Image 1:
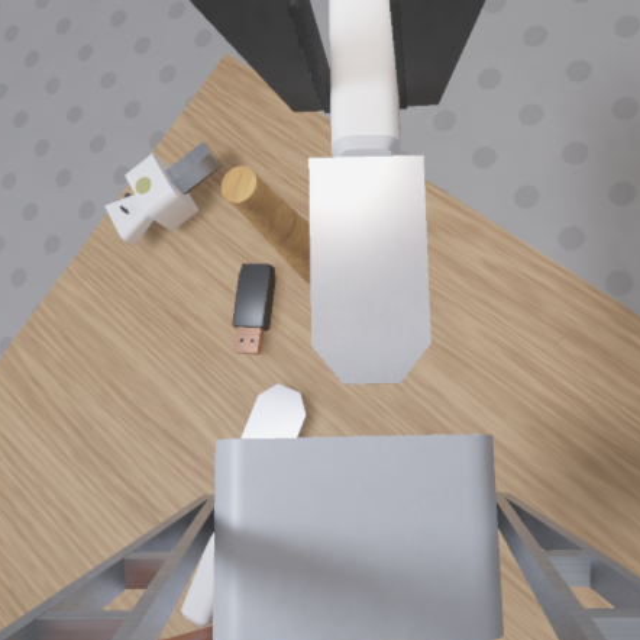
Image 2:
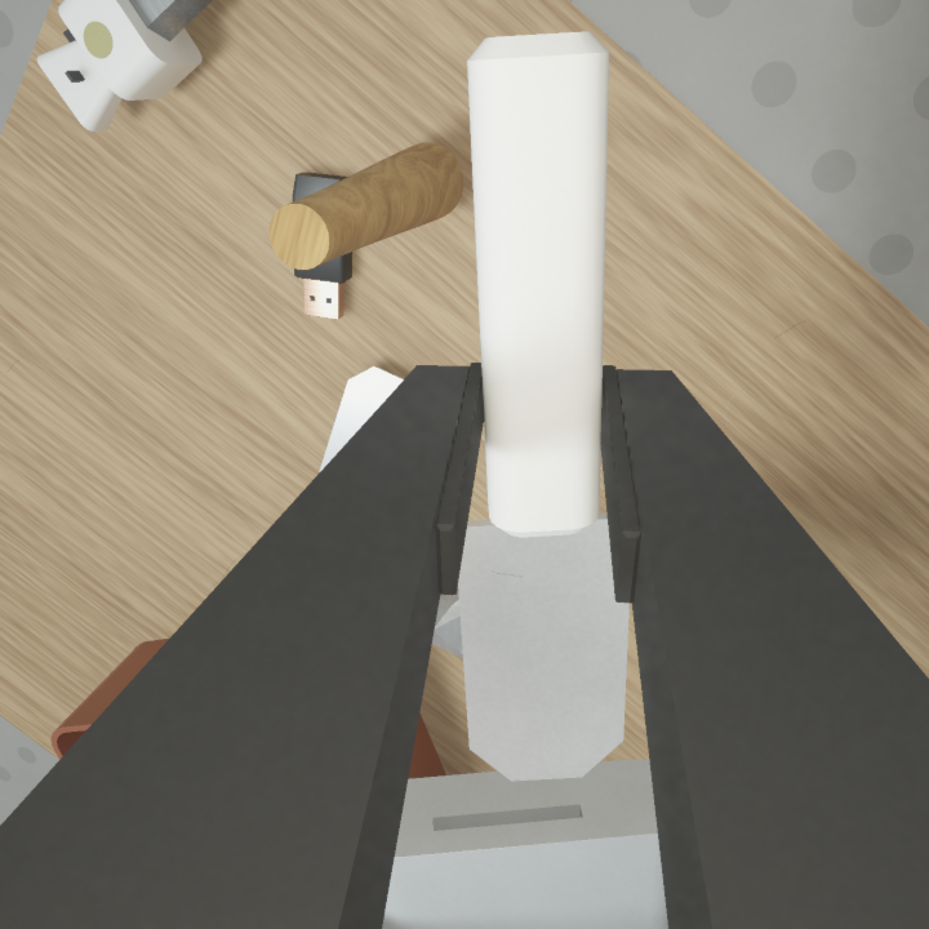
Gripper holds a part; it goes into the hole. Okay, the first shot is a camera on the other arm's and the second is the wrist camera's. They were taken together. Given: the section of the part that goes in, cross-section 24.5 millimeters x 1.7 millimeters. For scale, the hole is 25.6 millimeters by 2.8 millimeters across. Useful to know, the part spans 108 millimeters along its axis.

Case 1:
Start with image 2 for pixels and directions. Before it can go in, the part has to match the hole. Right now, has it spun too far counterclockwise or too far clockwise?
clockwise
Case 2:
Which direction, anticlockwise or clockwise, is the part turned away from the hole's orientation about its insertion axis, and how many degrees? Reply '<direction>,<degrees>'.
clockwise,3
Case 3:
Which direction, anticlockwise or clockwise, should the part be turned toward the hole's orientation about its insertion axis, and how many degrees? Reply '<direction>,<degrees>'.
anticlockwise,3
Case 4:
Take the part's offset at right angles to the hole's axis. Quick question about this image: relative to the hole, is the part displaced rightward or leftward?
It's displaced rightward.
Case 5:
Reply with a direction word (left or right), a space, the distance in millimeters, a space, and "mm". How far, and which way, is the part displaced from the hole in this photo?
right 6.7 mm
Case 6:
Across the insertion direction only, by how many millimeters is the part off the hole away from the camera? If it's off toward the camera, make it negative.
-1.2 mm
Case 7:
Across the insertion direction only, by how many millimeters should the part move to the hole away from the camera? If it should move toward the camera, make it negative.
+1.2 mm
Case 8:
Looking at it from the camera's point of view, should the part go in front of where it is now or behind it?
behind
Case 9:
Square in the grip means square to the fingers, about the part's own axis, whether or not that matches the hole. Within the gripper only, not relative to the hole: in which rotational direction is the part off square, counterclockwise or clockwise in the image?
Counterclockwise
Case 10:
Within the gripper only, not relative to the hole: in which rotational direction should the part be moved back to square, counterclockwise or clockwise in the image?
Clockwise
